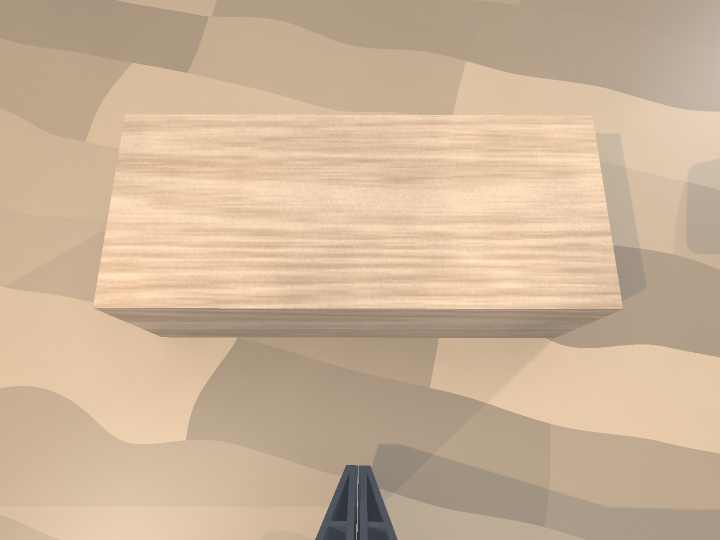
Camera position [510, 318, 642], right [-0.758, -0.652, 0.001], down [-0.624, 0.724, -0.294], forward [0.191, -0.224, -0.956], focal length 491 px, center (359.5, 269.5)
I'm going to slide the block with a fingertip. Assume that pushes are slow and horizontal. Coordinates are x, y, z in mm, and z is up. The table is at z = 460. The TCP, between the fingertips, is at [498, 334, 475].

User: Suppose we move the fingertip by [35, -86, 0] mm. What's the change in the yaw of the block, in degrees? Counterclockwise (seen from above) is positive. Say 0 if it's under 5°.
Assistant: 32

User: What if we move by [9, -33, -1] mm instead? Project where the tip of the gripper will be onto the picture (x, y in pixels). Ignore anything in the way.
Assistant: [402, 386]
